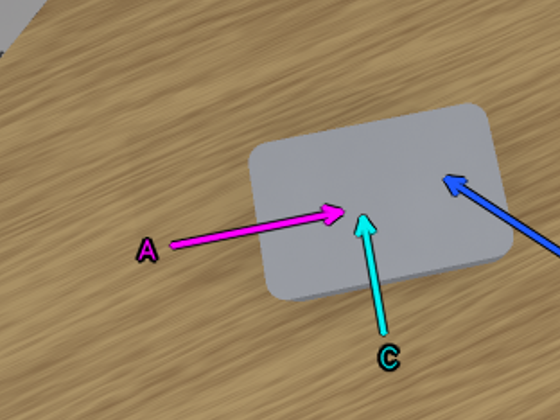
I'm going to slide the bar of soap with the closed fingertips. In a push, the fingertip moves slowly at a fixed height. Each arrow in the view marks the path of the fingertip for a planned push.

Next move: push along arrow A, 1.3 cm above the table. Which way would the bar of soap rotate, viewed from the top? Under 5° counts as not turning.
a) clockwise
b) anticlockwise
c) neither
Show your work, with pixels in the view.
The push goes from [173, 245] to [340, 212].
In the view, it goes mostly right.
The center of mass is at [382, 204].
The push's line passes through the center of mass.
Pushing right, through the center of mass, slides it with almost no turn.
Answer: c
